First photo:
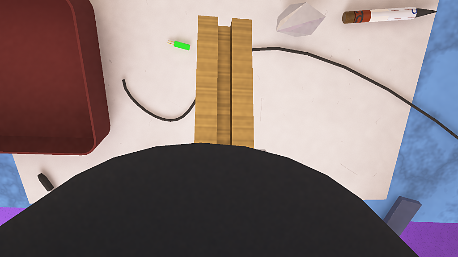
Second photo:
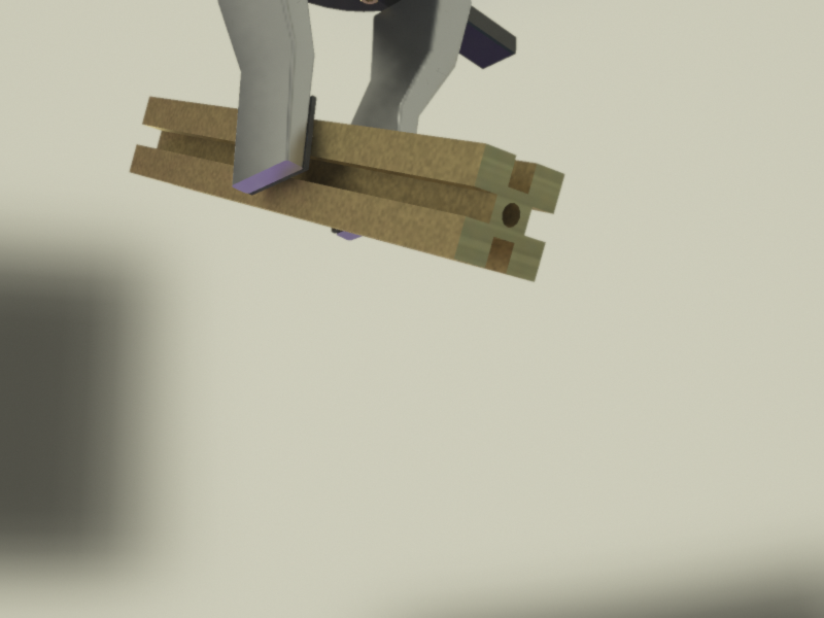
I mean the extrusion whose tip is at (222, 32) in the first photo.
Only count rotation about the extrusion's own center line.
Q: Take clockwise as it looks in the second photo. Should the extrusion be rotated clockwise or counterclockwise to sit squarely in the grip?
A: Clockwise
